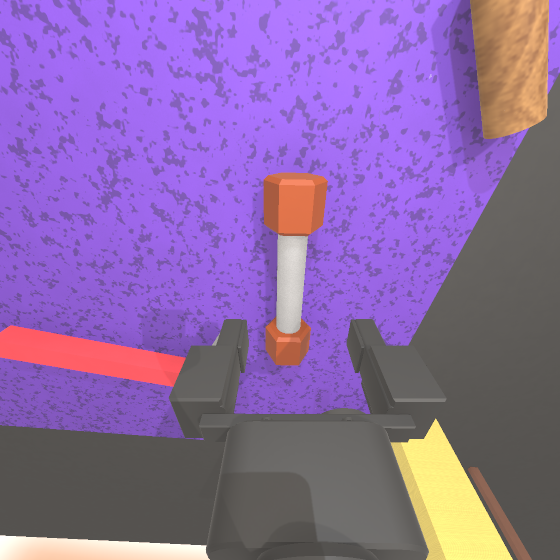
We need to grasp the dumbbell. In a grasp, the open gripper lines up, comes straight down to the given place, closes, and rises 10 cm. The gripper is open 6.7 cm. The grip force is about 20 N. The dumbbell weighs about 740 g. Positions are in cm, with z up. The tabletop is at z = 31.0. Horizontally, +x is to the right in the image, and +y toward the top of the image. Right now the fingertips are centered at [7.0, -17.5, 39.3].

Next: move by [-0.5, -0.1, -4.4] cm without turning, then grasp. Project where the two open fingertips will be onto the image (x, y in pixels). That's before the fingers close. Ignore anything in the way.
[248, 296] and [329, 295]

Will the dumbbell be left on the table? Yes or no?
Yes

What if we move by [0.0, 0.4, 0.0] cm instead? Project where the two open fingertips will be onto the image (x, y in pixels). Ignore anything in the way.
[247, 327] and [349, 327]

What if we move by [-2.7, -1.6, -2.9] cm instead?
[220, 321] and [303, 321]
